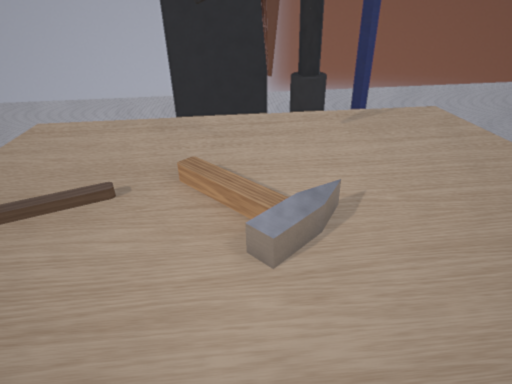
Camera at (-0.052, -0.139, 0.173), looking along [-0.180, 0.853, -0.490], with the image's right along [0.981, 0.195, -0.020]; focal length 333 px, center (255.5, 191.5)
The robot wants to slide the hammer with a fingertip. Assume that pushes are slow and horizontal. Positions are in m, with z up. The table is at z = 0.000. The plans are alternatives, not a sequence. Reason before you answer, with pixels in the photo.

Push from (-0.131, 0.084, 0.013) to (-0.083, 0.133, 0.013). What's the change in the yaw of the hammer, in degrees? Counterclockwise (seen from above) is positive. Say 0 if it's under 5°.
Center of mass: (289, 218)
Path: (219, 221) to (282, 197)
Looking along the push, its line passes 0.032 m left of the center of mass.
Pushing on the left turns it clockwise.
Answer: -38

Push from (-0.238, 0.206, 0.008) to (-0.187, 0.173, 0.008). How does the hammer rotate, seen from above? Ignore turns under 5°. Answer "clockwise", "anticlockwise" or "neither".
Center of mass: (289, 218)
Path: (164, 160) to (194, 175)
Looking along the push, its line passes 0.001 m left of the center of mass.
That leaves almost no lever to turn it.
Answer: neither

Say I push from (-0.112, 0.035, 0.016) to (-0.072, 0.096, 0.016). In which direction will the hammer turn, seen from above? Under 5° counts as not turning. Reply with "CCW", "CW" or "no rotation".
Center of mass: (289, 218)
Path: (225, 259) to (291, 217)
Looking along the push, its line passes 0.002 m right of the center of mass.
That leaves almost no lever to turn it.
Answer: no rotation
